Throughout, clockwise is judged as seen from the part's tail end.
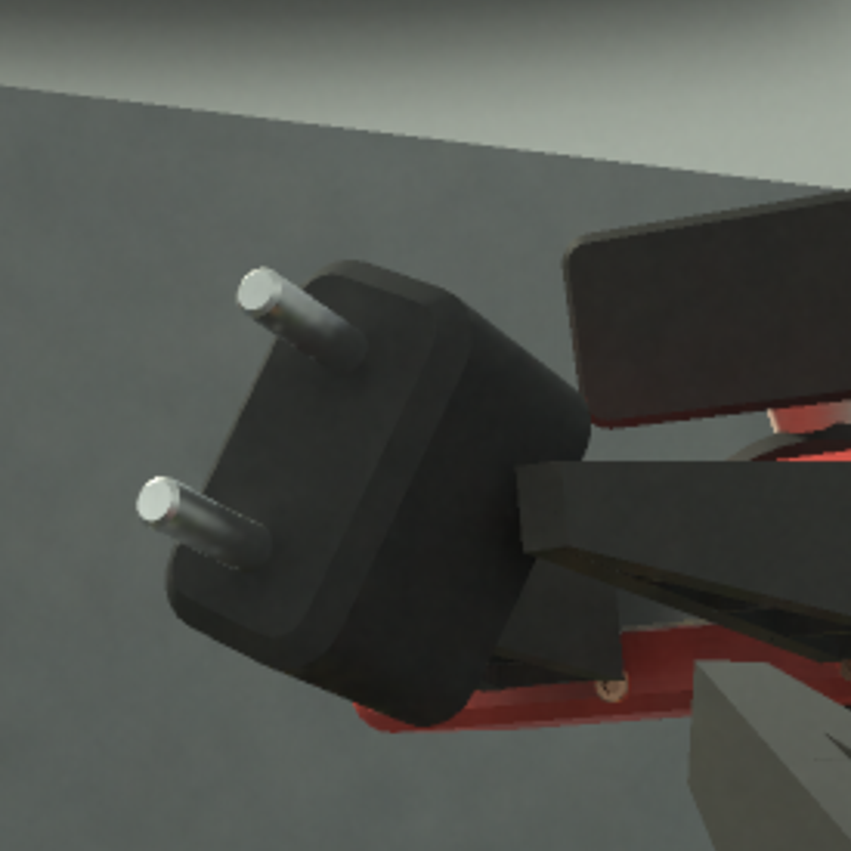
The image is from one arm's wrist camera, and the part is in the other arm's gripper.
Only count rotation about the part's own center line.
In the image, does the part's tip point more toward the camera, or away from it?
Toward

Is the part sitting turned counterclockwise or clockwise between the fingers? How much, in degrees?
Counterclockwise, 28 degrees
